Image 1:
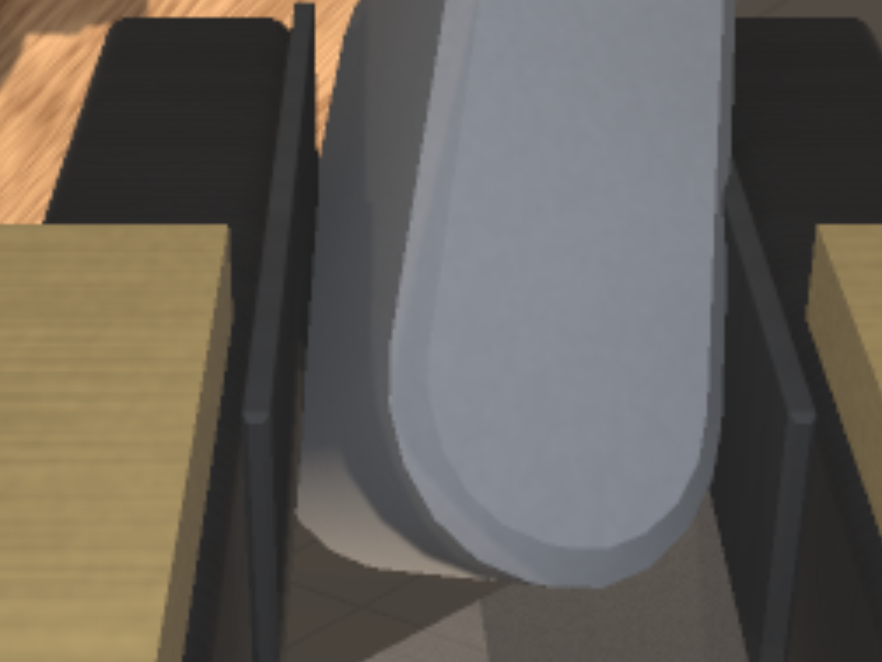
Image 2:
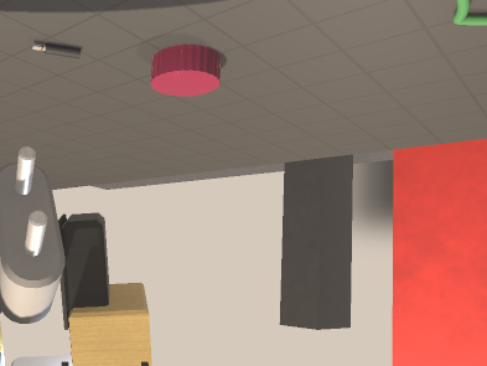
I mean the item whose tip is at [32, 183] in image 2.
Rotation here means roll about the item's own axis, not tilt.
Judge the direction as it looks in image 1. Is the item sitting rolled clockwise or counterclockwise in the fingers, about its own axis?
Clockwise
